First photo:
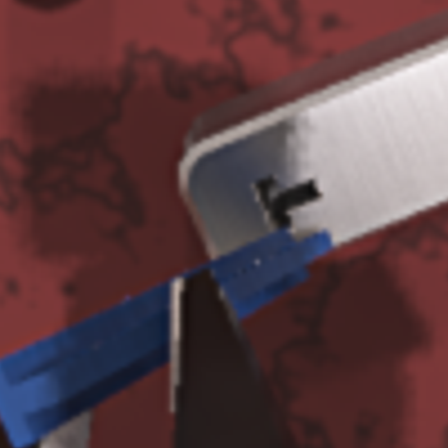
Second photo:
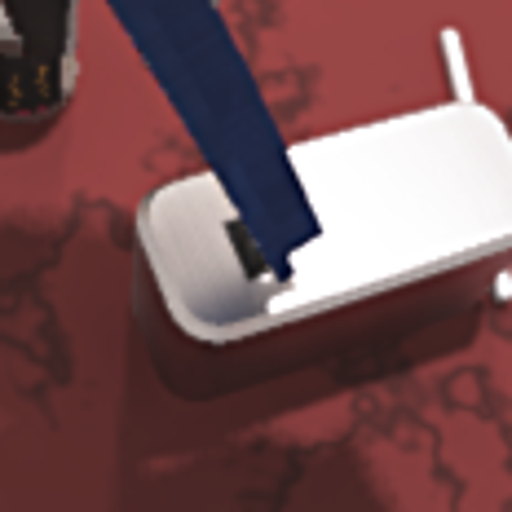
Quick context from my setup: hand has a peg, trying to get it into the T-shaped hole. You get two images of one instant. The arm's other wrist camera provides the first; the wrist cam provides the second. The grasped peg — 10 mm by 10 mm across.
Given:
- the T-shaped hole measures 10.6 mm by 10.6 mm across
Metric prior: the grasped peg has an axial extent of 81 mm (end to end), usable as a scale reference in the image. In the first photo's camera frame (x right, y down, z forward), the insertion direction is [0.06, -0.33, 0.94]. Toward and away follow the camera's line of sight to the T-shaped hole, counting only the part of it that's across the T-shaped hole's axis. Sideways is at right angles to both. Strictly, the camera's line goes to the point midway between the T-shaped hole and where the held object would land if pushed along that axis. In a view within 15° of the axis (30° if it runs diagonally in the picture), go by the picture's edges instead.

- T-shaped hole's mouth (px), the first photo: (291, 199)
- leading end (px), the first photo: (307, 247)
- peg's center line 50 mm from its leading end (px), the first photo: (167, 322)
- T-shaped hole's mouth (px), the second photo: (266, 240)
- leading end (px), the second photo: (293, 243)
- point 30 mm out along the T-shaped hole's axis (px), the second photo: (300, 143)
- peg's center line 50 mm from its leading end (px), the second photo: (169, 16)
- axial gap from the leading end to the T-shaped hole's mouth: 11.3 mm
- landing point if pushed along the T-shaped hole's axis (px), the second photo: (281, 274)
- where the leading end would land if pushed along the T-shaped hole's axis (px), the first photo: (303, 228)
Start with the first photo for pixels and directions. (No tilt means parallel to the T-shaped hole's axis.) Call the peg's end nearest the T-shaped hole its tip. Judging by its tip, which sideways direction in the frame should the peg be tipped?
Left
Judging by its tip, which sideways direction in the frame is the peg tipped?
Right
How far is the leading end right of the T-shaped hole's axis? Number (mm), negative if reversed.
1.3
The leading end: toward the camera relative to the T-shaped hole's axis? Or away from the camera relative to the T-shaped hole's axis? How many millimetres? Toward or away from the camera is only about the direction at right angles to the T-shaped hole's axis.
away, 6.1 mm
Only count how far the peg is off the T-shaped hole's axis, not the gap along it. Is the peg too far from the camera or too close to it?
Too far from the camera, by 6.1 mm.
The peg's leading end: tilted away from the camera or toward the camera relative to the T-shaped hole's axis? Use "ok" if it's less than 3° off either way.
away
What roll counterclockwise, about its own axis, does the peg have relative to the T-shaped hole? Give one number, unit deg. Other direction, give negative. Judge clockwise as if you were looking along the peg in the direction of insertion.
4.9
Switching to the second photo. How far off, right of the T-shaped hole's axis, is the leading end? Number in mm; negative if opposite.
4.1
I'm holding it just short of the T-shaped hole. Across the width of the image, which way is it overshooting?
To the right.
